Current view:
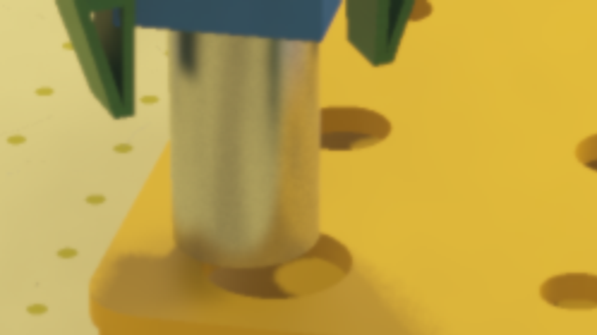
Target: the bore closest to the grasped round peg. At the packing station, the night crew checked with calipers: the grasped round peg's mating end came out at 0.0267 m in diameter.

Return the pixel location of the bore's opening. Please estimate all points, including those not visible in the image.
(276, 262)
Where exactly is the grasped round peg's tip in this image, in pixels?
(246, 232)
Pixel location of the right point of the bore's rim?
(352, 260)
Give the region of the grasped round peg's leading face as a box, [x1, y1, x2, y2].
[172, 197, 319, 267]
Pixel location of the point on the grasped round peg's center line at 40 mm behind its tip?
(242, 29)
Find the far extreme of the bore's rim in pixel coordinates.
(275, 226)
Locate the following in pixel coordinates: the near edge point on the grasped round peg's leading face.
(246, 267)
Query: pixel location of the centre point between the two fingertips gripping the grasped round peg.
(242, 77)
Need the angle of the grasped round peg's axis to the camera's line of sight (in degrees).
62°
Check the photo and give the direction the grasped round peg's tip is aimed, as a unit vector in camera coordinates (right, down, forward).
[0.05, 0.82, 0.57]
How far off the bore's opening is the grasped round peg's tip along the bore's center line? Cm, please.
0.45 cm
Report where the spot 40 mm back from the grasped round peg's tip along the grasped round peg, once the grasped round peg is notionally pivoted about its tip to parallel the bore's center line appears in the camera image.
(242, 29)
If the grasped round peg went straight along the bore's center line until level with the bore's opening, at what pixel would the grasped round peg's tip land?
(246, 253)
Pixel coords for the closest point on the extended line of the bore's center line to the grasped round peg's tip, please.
(276, 240)
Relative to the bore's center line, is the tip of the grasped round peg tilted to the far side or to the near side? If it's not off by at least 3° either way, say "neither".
neither
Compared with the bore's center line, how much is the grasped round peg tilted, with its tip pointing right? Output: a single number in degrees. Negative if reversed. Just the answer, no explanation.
0
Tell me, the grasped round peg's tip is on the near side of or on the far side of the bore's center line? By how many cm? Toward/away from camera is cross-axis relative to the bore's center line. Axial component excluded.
Far side, 0.34 cm
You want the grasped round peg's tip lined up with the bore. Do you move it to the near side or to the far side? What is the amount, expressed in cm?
Near side, 0.34 cm
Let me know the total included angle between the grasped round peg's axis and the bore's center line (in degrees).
0°
